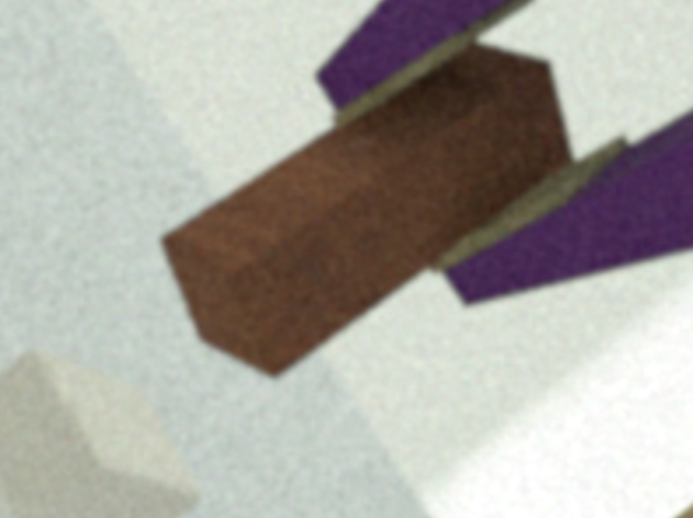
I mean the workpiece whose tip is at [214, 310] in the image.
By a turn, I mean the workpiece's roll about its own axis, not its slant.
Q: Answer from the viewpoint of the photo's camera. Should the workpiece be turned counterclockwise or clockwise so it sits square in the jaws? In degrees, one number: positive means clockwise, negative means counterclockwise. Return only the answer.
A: -31
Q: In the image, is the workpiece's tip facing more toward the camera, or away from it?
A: toward
